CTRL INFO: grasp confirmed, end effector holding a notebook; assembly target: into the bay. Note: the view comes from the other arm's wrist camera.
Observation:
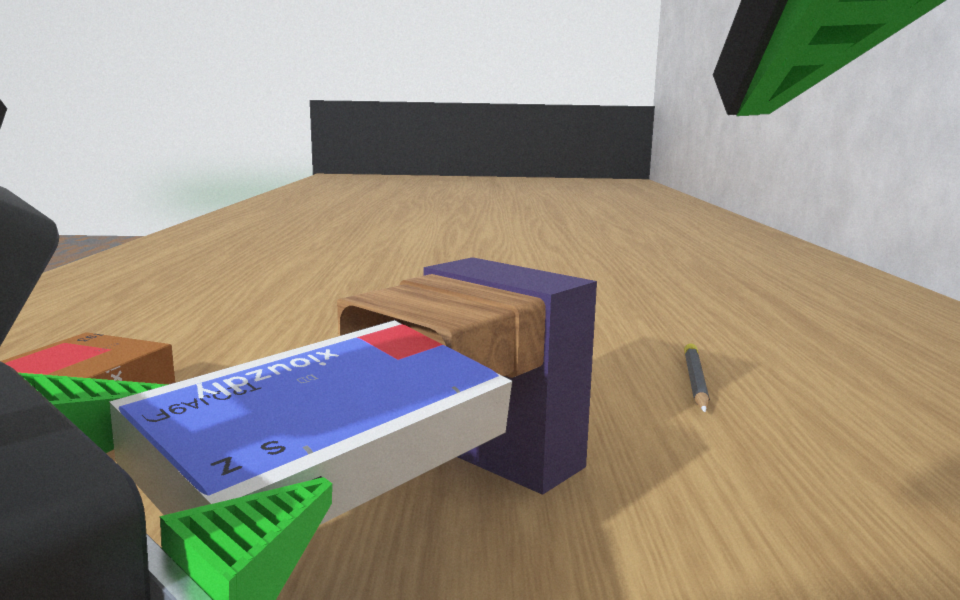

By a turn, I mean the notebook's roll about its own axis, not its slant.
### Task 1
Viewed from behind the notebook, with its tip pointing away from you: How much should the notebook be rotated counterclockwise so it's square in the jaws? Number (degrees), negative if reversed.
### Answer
2
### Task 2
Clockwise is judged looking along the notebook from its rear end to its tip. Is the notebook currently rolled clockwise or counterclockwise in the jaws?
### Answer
clockwise
